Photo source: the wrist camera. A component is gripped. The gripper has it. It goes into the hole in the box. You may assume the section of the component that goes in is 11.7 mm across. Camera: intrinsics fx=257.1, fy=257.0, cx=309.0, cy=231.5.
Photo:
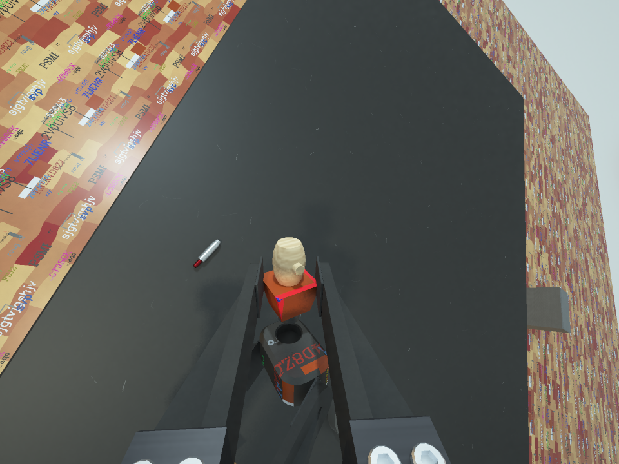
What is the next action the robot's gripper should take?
It's lined up and straight, so push it straight in.

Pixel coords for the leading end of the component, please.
(288, 315)

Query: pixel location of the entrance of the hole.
(288, 332)

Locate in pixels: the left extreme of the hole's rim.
(276, 333)

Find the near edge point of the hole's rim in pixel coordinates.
(288, 342)

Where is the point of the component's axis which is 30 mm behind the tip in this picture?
(289, 262)

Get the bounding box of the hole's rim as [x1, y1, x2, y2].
[276, 323, 301, 342]

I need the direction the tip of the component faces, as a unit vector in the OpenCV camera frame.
[-0.04, 0.91, 0.42]

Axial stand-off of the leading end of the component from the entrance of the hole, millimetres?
11.2 mm

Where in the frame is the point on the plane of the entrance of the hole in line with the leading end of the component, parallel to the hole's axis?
(288, 332)

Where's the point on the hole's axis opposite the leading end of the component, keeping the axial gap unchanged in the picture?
(288, 315)
